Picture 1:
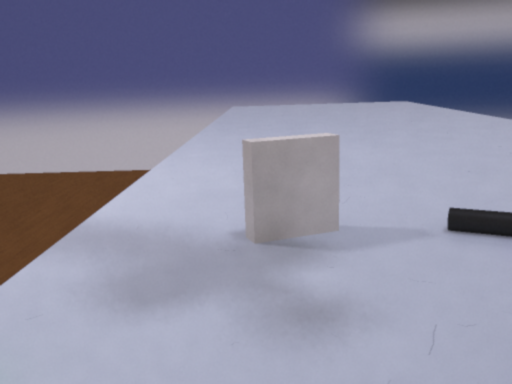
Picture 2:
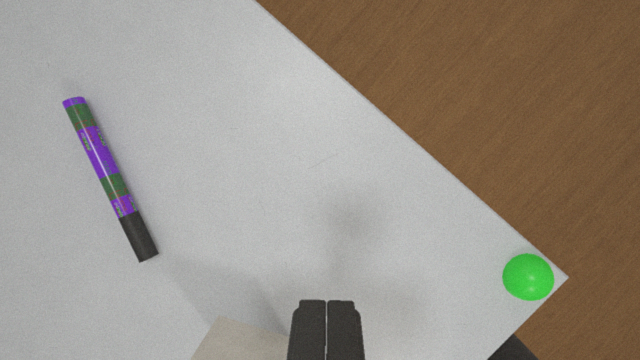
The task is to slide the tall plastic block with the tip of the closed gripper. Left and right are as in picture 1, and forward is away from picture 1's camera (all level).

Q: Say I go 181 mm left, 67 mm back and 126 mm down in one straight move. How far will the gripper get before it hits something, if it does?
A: All the way
